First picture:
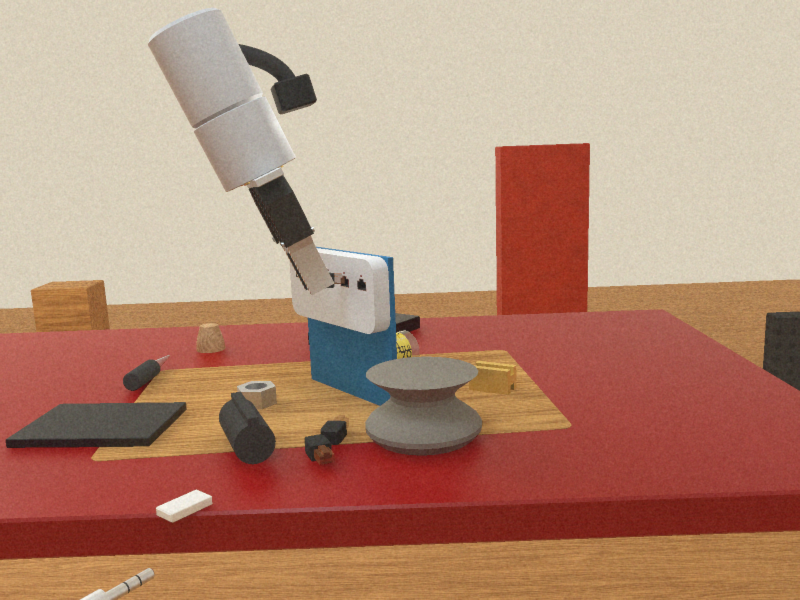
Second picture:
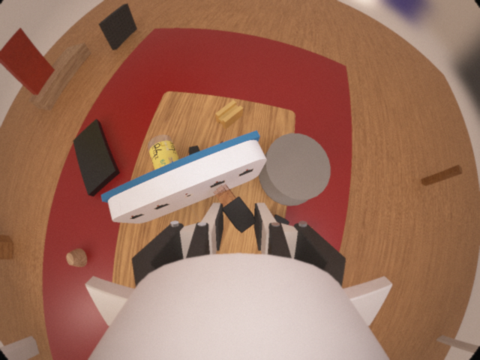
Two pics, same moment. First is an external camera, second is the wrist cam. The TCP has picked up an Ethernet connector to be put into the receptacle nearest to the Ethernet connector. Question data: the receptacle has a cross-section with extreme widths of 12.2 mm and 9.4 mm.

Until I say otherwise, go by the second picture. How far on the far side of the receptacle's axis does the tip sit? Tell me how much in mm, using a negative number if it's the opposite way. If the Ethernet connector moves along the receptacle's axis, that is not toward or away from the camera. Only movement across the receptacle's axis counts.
-3.6

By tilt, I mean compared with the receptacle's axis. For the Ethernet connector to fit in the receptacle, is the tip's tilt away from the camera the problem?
Yes

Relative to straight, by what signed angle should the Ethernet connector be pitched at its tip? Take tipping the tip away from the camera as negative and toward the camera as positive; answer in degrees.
+7°

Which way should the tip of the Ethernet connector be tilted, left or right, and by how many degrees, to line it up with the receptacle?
Right, 13 degrees

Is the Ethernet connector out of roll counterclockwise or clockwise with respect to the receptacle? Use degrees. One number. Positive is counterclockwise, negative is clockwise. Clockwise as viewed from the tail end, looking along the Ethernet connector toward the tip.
1
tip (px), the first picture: (339, 279)
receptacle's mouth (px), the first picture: (344, 282)
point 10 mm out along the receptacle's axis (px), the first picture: (335, 284)
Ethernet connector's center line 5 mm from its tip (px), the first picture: (335, 279)
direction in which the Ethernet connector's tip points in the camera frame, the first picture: [0.61, -0.06, 0.79]
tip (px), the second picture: (219, 189)
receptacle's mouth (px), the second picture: (217, 184)
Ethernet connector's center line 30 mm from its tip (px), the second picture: (242, 219)
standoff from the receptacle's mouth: 5.2 mm
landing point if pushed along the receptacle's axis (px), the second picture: (217, 183)
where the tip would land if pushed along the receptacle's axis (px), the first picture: (344, 278)

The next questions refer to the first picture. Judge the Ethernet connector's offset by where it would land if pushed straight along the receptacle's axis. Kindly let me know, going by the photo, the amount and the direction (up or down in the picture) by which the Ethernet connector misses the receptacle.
Up, 3.5 mm
